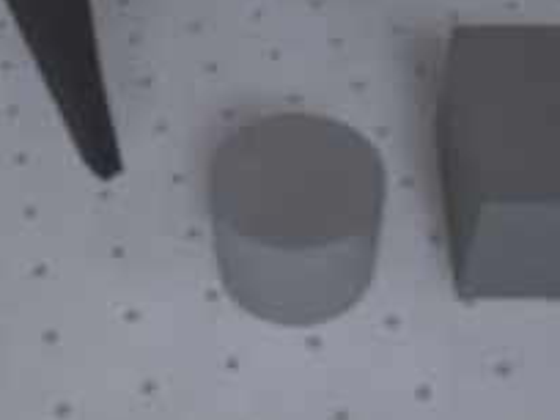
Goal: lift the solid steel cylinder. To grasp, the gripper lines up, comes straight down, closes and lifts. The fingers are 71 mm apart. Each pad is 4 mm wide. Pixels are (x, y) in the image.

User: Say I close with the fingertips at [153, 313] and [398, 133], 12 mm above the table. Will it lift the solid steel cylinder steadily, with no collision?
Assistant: Yes
